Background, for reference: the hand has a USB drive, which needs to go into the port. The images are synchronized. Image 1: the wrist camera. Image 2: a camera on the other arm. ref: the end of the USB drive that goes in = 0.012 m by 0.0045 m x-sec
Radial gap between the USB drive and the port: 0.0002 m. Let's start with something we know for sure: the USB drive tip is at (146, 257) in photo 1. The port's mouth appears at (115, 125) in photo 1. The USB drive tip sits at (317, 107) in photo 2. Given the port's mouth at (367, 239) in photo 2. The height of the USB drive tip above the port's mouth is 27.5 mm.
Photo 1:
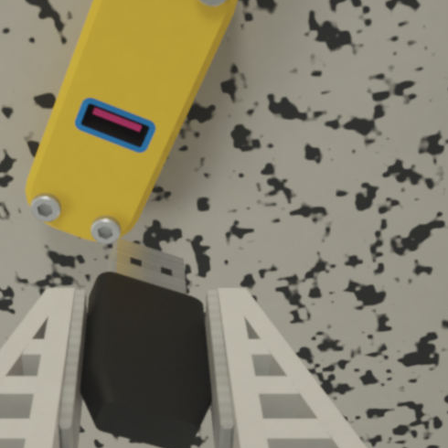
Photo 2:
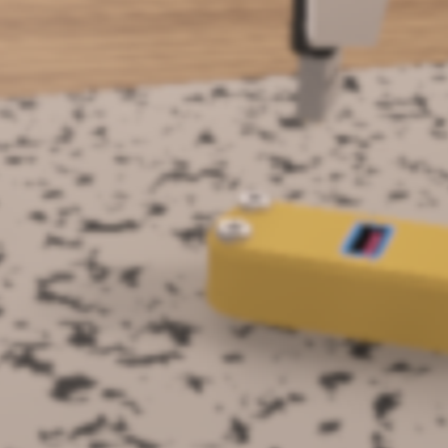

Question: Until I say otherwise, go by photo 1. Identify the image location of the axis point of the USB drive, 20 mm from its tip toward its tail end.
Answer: (146, 333)

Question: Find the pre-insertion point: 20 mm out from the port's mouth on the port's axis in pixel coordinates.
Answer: (101, 176)

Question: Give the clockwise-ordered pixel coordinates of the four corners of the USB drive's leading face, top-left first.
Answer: (117, 236), (184, 257), (174, 278), (108, 257)

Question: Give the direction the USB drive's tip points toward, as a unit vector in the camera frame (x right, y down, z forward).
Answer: [0.00, -0.49, 0.87]

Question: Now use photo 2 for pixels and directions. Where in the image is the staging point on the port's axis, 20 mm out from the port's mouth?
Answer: (374, 132)

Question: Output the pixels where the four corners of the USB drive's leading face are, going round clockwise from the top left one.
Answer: (312, 91), (339, 95), (321, 125), (294, 120)

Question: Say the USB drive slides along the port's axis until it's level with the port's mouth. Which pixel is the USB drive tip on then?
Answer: (309, 261)

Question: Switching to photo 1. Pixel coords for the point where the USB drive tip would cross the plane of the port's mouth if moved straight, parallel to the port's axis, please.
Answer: (157, 178)

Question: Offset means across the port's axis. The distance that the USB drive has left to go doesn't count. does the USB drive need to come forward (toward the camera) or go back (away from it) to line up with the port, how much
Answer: forward, 9.5 mm

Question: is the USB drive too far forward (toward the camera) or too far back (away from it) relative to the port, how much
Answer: too far back, 9.5 mm

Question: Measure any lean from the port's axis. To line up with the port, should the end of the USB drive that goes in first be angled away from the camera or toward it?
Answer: toward

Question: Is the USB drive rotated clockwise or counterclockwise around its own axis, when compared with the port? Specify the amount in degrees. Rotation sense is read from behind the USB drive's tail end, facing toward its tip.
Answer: counterclockwise, 0.7°

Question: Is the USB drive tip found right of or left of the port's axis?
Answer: right

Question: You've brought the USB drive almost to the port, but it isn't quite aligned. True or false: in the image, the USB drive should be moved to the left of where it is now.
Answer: True

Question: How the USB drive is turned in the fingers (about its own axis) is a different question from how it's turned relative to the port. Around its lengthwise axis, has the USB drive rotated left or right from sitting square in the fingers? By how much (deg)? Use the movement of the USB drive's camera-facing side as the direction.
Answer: right, 20.7°
